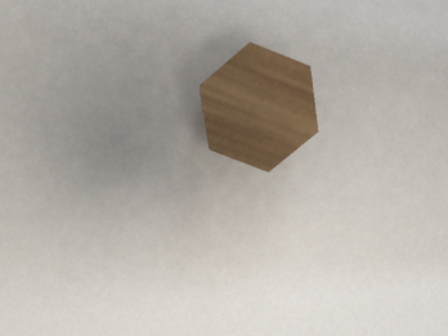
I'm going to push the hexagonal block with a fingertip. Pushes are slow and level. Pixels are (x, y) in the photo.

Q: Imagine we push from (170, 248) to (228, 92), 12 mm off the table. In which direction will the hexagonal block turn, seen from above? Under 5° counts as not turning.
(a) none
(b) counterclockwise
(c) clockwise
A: c
